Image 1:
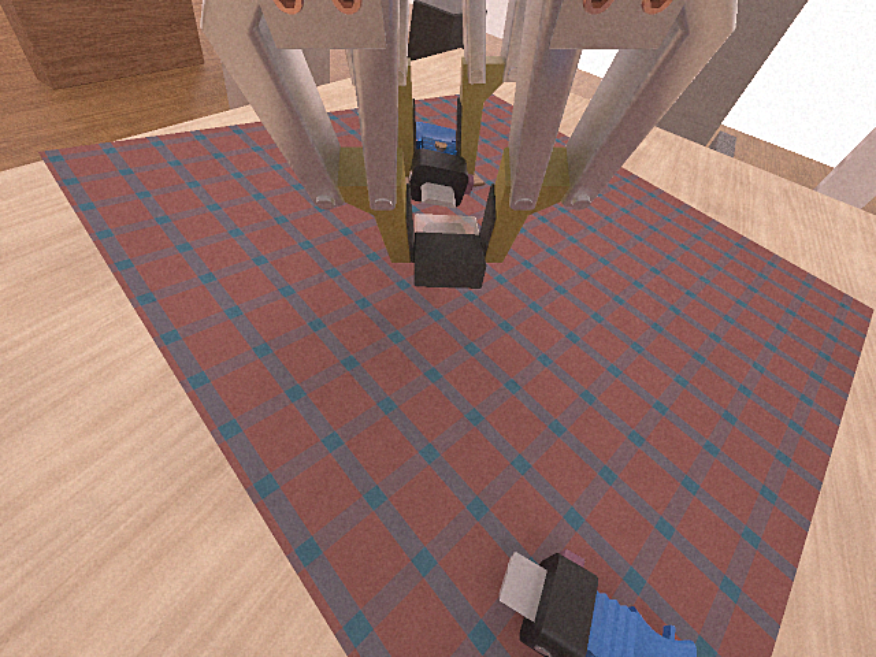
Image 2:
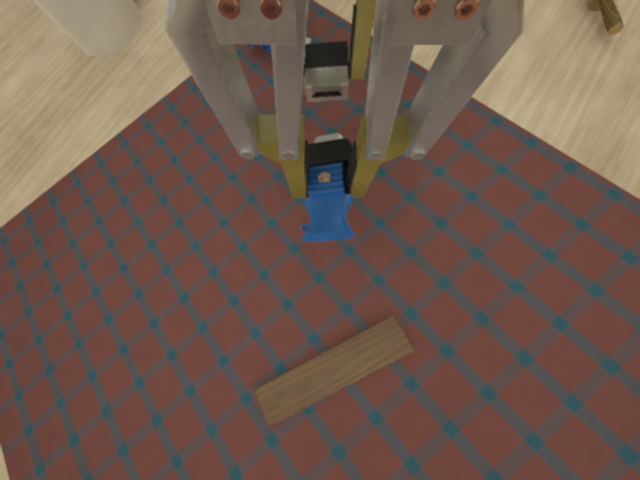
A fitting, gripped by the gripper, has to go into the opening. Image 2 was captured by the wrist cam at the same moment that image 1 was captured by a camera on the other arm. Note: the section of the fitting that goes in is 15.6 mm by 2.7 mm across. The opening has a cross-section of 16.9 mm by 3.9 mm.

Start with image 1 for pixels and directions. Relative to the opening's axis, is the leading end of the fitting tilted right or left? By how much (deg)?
1° left
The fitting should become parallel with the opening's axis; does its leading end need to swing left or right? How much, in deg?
1° right
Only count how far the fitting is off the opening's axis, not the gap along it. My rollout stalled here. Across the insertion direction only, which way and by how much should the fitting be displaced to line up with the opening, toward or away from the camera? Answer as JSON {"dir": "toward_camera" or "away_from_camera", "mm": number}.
{"dir": "toward_camera", "mm": 3.3}
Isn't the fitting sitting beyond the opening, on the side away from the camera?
Yes
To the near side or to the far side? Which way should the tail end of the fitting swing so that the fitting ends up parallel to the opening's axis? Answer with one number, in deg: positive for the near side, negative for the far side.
-7
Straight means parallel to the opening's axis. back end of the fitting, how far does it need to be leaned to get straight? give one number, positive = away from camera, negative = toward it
+7°
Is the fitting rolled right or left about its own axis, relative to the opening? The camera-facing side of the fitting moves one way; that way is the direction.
right
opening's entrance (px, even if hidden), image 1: [444, 227]
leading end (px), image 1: [439, 203]
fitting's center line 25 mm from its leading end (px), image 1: [437, 170]
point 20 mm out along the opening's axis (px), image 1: [441, 201]
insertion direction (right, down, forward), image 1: [0.04, 0.73, -0.68]
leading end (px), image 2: [327, 136]
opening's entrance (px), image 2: [326, 94]
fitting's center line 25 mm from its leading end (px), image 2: [328, 174]
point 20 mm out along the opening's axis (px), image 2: [327, 125]
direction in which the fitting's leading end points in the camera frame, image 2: [0.01, -0.92, 0.39]
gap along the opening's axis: 24.5 mm
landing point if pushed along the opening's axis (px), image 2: [327, 98]
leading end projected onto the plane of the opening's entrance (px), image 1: [442, 234]
